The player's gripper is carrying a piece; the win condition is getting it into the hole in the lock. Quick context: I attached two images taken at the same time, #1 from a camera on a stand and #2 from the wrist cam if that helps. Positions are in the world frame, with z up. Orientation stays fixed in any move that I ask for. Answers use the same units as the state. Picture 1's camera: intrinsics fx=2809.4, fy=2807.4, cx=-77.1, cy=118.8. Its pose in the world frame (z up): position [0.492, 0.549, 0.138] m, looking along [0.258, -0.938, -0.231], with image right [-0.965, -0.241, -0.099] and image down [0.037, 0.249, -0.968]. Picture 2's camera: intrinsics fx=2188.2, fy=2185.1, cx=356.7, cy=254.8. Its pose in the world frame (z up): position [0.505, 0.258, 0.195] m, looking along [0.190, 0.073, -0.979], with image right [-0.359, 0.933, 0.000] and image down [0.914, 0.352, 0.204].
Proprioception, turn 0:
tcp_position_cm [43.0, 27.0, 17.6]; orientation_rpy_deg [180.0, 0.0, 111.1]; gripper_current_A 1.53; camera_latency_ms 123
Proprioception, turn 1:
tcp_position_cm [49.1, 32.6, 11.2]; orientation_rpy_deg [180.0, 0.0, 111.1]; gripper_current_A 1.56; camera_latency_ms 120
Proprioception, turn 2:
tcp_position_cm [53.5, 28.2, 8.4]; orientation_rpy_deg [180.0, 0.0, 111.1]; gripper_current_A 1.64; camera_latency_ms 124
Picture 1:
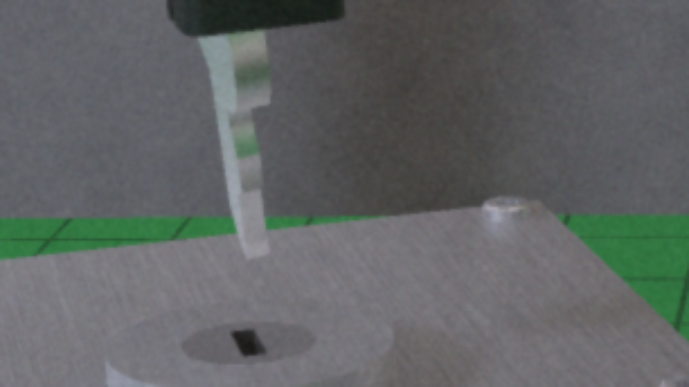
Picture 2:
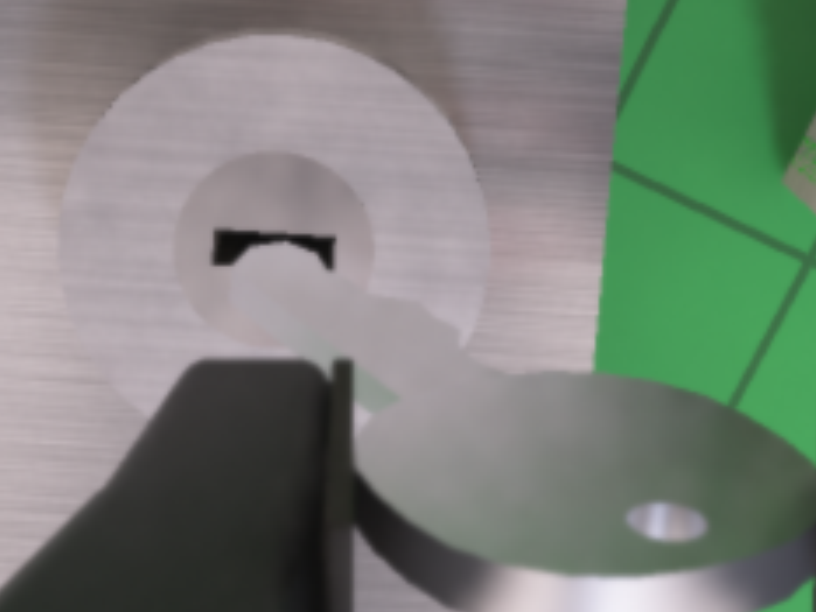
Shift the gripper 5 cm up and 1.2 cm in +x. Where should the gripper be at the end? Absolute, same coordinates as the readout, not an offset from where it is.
[54.7, 28.2, 13.4]
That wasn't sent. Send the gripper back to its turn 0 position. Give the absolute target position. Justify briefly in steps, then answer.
Now at [53.5, 28.2, 8.4]
Move by [-10.5, -1.2, 9.2]
x: 53.5 - 10.5 = 43.0
y: 28.2 - 1.2 = 27.0
z: 8.4 + 9.2 = 17.6
Answer: [43.0, 27.0, 17.6]
